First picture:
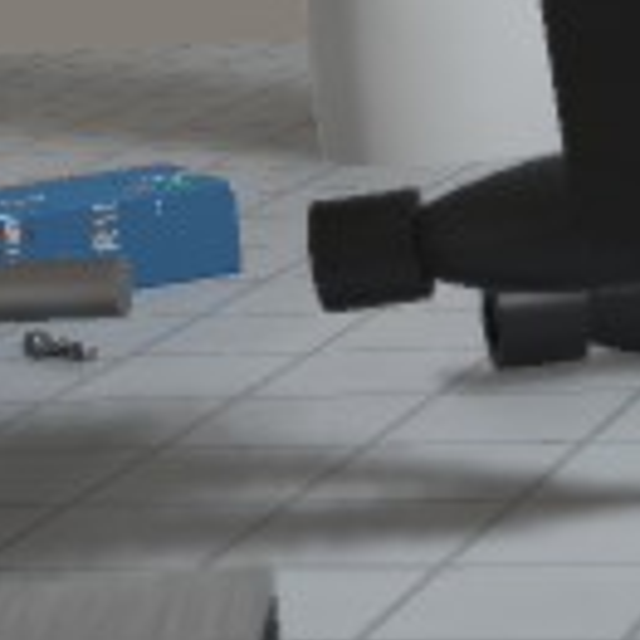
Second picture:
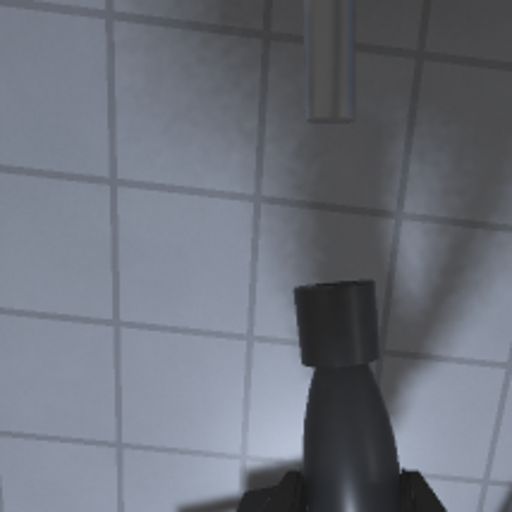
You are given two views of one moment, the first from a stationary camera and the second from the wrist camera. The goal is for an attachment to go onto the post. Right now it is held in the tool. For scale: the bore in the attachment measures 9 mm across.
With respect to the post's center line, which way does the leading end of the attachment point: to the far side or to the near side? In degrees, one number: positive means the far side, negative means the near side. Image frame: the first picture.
-4
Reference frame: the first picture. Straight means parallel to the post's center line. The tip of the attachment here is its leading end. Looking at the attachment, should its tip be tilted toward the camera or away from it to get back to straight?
away
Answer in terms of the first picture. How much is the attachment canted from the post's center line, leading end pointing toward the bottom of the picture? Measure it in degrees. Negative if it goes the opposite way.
+5
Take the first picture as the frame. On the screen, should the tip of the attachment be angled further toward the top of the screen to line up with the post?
Yes
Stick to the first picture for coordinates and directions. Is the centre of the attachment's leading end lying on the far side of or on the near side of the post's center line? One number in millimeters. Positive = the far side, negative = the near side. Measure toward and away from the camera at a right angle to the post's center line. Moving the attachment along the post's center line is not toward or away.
-0.2
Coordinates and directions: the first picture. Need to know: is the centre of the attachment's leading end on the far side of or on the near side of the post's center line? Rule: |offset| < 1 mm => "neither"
neither
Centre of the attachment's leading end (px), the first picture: (319, 257)
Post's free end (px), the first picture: (123, 285)
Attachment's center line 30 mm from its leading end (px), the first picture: (546, 226)
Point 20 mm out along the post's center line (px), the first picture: (270, 278)
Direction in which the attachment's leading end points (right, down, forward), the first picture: [-0.98, 0.13, 0.12]
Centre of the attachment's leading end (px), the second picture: (334, 284)
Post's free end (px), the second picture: (330, 121)
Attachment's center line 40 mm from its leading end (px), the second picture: (353, 490)
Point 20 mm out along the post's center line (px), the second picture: (332, 244)
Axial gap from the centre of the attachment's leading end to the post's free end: 26.7 mm
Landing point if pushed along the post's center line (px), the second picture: (331, 119)
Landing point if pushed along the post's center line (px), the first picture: (122, 268)
